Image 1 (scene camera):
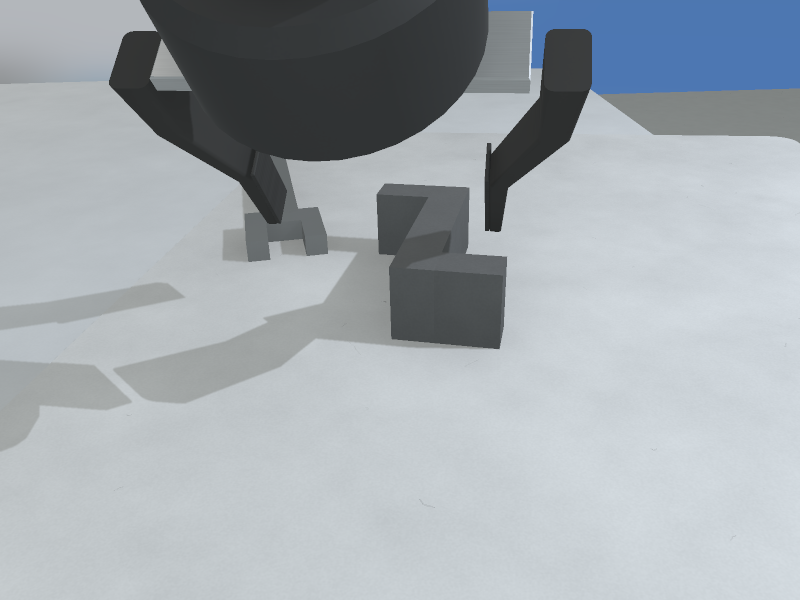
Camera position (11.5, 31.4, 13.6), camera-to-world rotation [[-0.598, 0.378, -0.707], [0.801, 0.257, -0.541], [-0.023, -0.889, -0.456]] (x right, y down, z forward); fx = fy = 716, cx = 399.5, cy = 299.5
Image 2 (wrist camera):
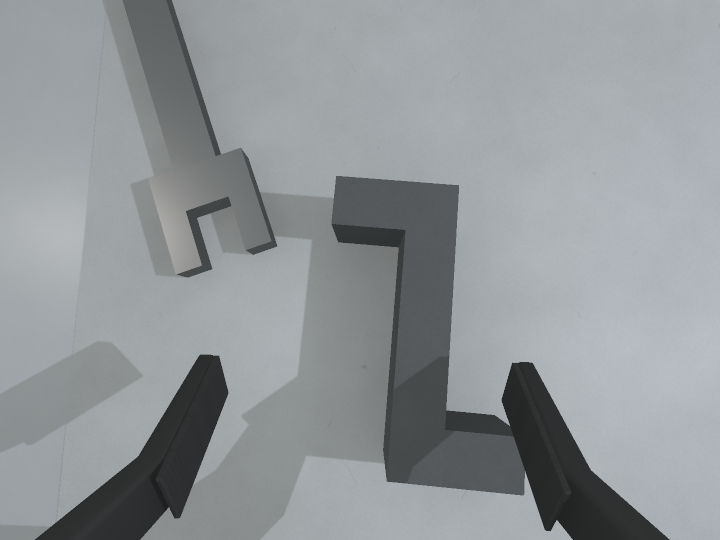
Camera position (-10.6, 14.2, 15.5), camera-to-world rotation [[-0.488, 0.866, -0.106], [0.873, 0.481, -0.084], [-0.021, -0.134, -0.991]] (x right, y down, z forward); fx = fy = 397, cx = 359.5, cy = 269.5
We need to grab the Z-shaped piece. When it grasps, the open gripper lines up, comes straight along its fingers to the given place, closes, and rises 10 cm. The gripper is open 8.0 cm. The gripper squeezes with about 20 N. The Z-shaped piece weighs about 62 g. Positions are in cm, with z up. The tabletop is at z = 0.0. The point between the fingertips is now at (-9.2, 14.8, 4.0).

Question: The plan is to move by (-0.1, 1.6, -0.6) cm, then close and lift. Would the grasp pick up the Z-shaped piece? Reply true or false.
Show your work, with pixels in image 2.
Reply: Open fingertips: (277, 395) and (548, 402)
Their height above the table: 3.4 cm
Way in: clear.
The fingers overlap it by 0.1 cm from their tips.
Width at the pads: 1.6 cm
Once gripped, the pads press on it about 5° from head-on.
Weight: about 62 g
Center of mass: (418, 326)
The pads can hold that.
Answer: true

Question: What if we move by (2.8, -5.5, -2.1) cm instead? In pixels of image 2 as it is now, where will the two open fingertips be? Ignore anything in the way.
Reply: (66, 360) and (299, 365)

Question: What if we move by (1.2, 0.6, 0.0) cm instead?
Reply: (220, 421) and (506, 429)
